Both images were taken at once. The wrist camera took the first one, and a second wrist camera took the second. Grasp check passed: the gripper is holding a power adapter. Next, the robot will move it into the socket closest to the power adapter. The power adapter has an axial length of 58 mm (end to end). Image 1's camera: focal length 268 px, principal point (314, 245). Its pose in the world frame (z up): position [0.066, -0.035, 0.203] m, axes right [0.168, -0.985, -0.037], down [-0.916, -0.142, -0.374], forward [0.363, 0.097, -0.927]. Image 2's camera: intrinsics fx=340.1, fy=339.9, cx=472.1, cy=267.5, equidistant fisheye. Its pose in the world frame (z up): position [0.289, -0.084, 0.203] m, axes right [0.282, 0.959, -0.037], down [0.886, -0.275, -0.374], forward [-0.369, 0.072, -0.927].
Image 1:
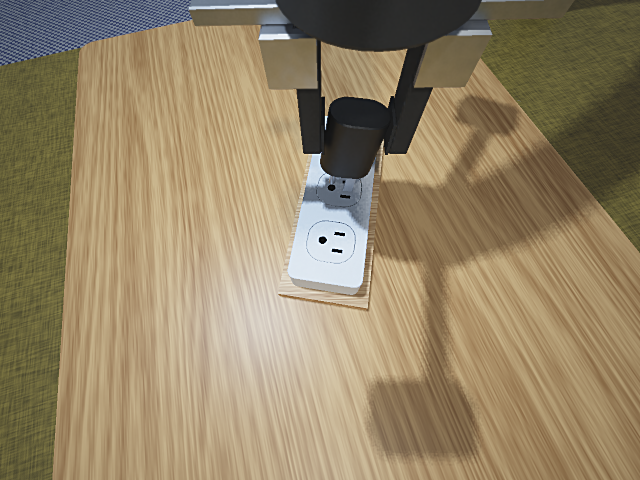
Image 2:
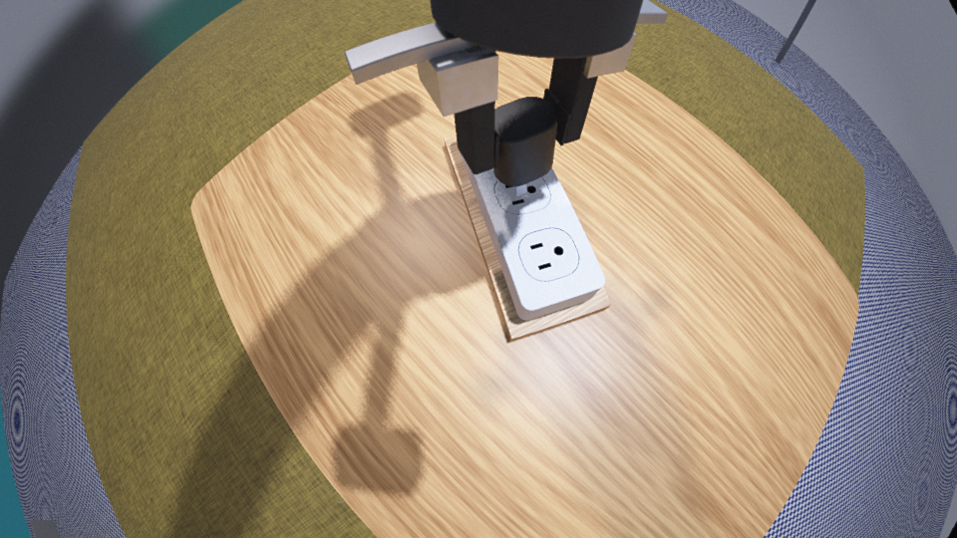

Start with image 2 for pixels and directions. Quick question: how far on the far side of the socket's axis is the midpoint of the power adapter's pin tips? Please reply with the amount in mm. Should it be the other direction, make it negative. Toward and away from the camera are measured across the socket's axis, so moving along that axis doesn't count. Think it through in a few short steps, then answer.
Image 2: lower end at (523, 182), socket at (522, 191)
Image 1: lower end at (339, 182), socket at (339, 188)
Let g be the gap along the axis, d the offset away from image 2's camera, and s the offset to the right in image 2
s ≈ -0.3 mm
In image 2 it looks 5.7 mm out along the axis: 0.58 g + 0.82 d = 5.7
In image 1 it looks 4.1 mm out along the axis: 0.56 g - 0.71 d + 0.43 s = 4.1
Solving: g = 8.6 mm, d = 0.8 mm
Final answer: +0.8

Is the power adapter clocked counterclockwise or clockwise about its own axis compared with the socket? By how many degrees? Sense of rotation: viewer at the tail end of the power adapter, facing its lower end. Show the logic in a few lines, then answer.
Across its lower end, its midline runs from (511, 187) to (535, 176)
Matched to the socket, that would run from (510, 186) to (536, 178)
So it's rolled about 8° counterclockwise
Final answer: Counterclockwise, 8°

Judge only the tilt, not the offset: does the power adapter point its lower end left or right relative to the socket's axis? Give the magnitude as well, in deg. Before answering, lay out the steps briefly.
Lower end at (523, 182)
50 mm back along its center line: (522, 128)
If it were straight, that would be at (532, 120)
The difference has a component of 8.4 px left
At about 2.15 px/mm, that's 8.4 / 2.15 = 3.9 mm
Its tail end leans asin(3.9 / 50) = 4° that way, so its lower end points right
Final answer: Right, 4°

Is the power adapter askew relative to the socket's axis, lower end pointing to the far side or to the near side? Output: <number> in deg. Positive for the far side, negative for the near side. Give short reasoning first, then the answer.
Lower end at (523, 182)
50 mm back along its center line: (522, 128)
If it were straight, that would be at (532, 120)
The difference has a component of 8.9 px to the near side
At about 1.43 px/mm, that's 8.9 / 1.43 = 6.2 mm
Its tail end leans asin(6.2 / 50) = 7° that way, so its lower end points to the far side
Final answer: +7

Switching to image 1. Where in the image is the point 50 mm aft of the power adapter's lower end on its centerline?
(356, 125)

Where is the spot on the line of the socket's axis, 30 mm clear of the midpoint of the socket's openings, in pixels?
(341, 161)

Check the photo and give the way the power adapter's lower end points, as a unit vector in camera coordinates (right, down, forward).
[-0.10, 0.42, 0.90]

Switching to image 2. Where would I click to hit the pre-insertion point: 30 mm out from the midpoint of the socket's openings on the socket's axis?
(527, 160)

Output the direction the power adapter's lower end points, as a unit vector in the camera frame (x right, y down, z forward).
[0.14, 0.27, 0.95]

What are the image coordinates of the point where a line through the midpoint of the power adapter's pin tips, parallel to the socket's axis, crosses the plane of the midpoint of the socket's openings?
(522, 190)

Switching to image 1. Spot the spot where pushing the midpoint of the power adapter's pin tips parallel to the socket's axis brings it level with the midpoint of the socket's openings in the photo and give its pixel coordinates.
(339, 189)

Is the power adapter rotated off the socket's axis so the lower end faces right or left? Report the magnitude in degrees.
Left, 8°

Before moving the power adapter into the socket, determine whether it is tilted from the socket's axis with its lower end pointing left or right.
Left
